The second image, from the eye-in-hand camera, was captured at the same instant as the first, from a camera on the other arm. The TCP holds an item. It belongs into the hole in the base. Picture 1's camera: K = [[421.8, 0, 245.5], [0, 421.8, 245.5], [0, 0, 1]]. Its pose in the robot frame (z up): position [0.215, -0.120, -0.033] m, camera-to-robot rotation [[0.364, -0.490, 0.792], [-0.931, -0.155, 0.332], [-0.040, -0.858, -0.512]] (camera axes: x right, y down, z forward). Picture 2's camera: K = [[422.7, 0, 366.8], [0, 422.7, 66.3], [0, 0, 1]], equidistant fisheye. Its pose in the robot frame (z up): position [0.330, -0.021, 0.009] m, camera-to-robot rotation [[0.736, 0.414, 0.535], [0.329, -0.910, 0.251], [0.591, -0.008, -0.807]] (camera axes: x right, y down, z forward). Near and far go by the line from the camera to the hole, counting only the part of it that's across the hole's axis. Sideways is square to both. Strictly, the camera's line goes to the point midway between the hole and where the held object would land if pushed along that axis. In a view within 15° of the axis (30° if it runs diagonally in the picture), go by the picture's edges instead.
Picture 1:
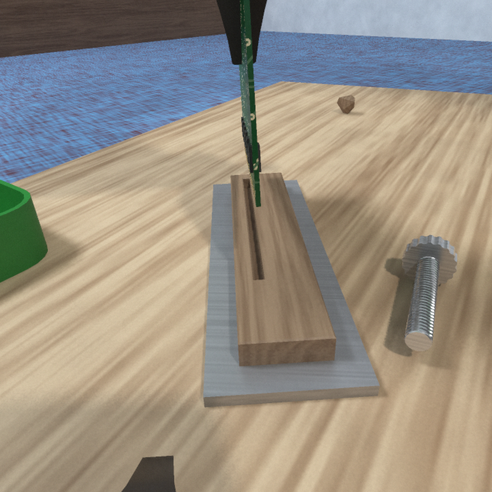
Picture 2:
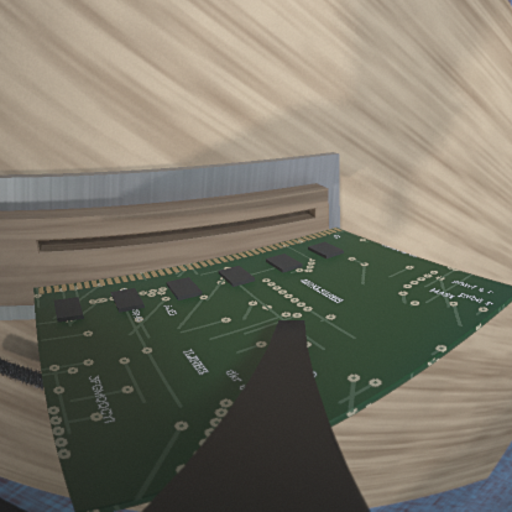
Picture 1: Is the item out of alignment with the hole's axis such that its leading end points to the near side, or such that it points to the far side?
Near side
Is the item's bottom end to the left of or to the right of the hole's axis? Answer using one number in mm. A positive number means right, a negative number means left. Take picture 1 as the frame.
0
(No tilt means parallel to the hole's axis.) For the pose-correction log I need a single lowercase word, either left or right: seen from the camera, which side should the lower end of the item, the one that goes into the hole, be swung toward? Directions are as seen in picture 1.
left
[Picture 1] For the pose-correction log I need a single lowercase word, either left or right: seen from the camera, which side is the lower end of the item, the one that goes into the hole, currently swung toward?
right
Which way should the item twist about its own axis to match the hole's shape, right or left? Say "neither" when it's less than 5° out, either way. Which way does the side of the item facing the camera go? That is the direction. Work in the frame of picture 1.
neither
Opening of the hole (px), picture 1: (251, 217)
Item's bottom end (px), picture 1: (250, 171)
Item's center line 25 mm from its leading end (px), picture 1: (247, 110)
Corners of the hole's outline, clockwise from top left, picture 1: (243, 178), (249, 178), (264, 277), (254, 278)
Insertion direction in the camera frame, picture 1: [0.04, 0.86, 0.51]
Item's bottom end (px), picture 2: (202, 263)
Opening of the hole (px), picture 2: (185, 234)
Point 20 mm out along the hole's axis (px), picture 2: (201, 259)
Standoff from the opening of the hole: 22 mm
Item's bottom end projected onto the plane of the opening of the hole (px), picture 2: (185, 236)
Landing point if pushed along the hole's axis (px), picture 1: (252, 217)
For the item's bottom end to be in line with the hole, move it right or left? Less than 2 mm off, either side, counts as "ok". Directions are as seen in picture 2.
ok
